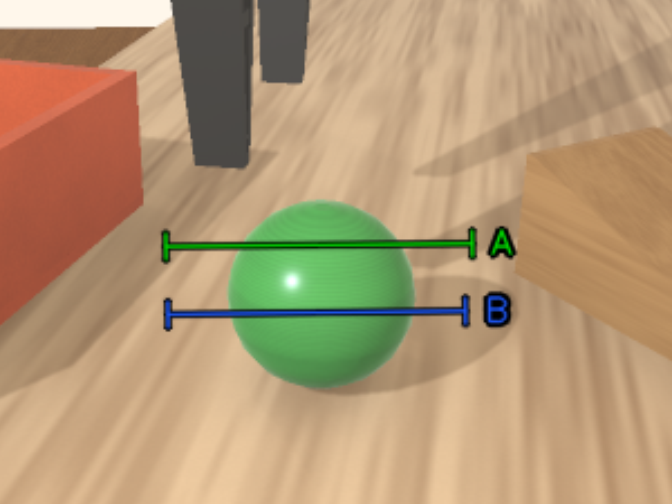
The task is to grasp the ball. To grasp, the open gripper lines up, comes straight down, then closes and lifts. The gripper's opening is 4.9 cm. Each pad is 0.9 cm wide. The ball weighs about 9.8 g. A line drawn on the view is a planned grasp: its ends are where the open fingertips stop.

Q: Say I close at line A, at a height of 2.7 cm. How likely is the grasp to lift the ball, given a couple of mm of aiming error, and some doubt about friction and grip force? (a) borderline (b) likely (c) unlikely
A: c
